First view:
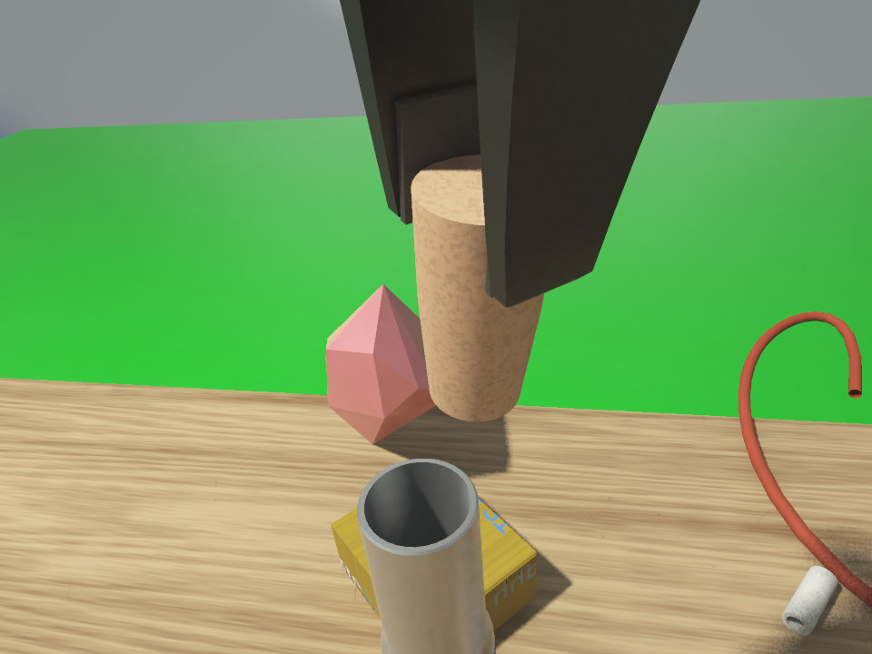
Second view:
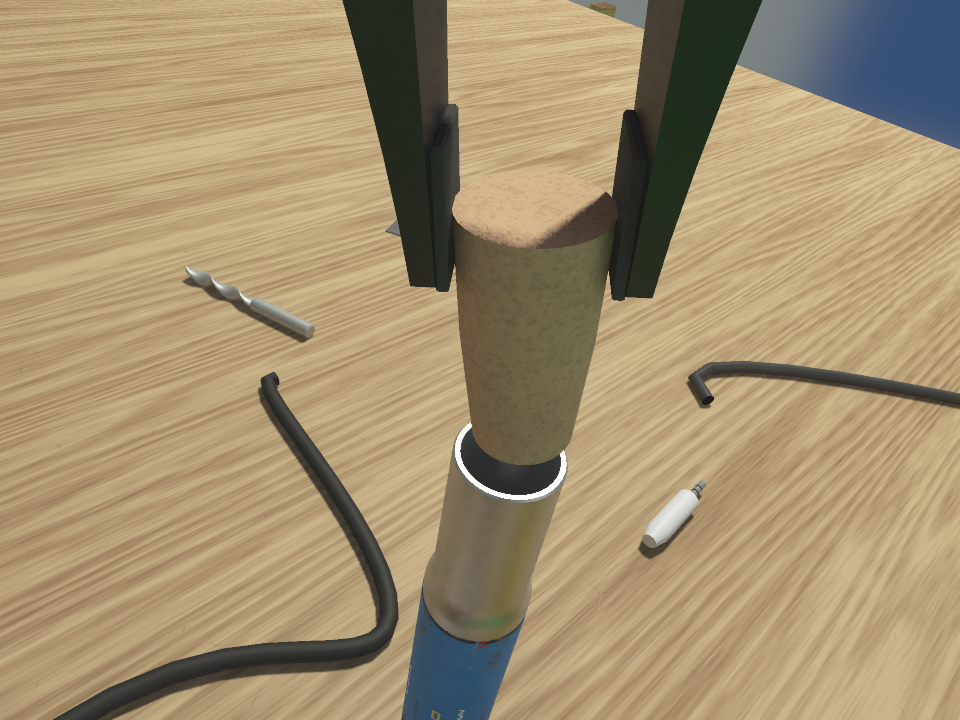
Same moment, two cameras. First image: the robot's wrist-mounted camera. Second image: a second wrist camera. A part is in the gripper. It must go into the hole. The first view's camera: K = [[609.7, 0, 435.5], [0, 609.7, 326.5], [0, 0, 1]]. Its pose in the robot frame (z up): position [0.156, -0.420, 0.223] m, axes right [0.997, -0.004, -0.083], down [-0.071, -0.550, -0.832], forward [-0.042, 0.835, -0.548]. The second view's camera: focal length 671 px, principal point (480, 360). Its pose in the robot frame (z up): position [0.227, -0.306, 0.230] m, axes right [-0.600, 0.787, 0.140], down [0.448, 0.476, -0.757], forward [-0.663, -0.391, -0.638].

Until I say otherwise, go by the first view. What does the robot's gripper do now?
Swing the part's tail end 4° left and 7° farther from the camera, pivoting on its tip. Shift the part 12 mm left and 6 mm closer to the camera. Then guide it straight in.
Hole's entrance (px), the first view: (417, 501)
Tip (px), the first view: (474, 387)
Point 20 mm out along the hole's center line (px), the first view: (405, 421)
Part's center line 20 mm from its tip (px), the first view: (479, 295)
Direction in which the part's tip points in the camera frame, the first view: [0.00, 0.77, 0.64]
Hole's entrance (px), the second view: (510, 454)
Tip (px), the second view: (522, 426)
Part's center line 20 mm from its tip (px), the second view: (527, 325)
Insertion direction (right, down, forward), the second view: [-0.14, 0.76, 0.64]
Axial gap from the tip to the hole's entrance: 21 mm
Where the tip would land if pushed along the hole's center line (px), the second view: (500, 509)
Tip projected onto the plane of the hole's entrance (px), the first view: (479, 472)
